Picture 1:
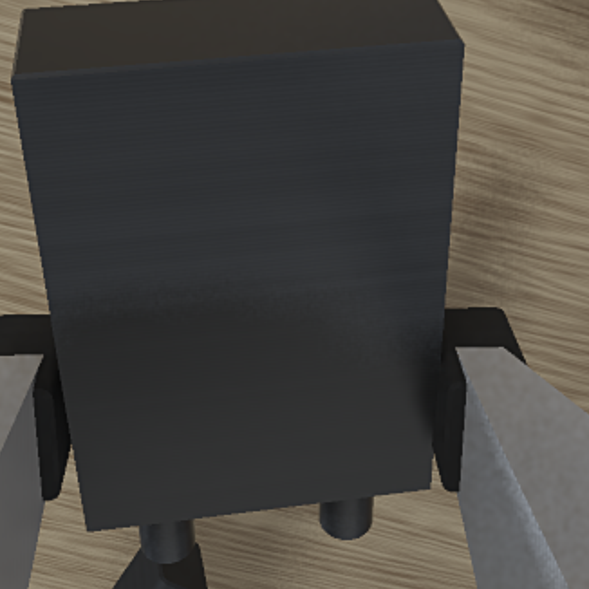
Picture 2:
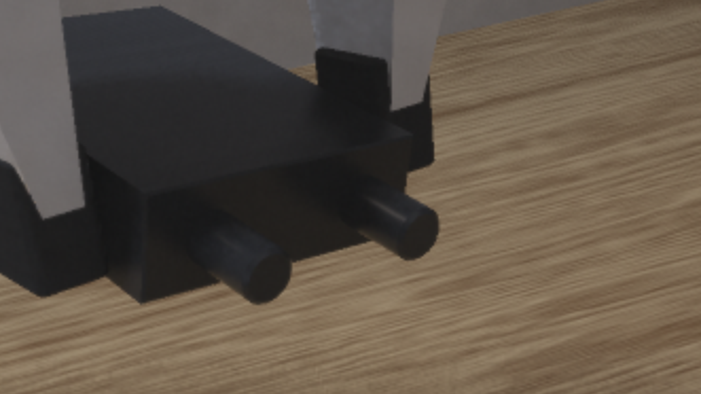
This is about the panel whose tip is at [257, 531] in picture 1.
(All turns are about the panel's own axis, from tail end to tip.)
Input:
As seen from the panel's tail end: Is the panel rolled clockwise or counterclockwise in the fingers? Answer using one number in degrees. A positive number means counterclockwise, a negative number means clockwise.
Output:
6
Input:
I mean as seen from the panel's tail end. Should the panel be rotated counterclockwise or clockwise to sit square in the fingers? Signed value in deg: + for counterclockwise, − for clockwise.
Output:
-6
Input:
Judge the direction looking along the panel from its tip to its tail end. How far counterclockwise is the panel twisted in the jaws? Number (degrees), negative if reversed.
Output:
-6
